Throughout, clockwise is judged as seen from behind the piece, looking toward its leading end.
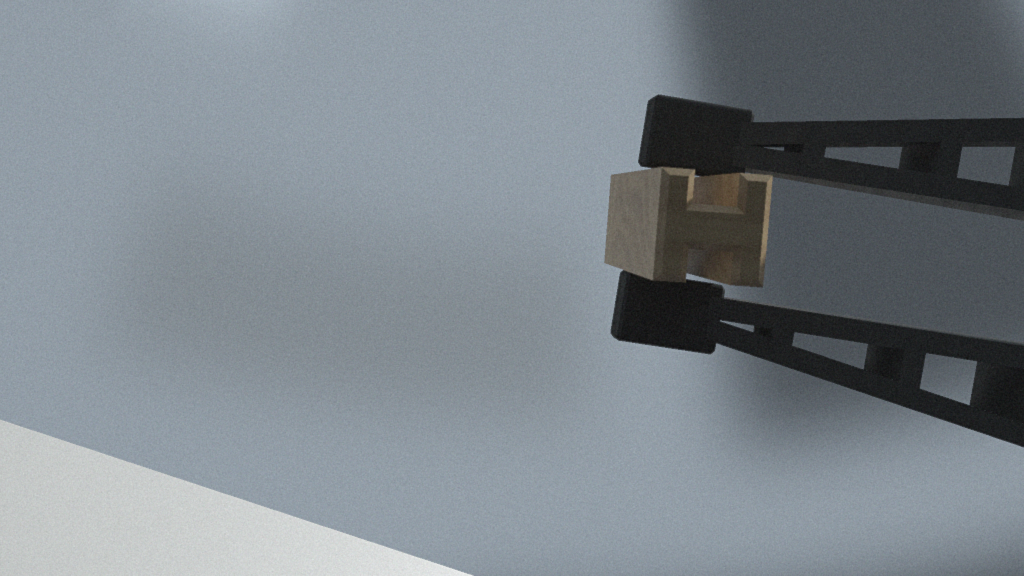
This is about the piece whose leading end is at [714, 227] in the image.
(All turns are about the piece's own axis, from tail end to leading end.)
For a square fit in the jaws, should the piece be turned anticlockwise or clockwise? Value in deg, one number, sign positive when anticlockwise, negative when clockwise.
5.0
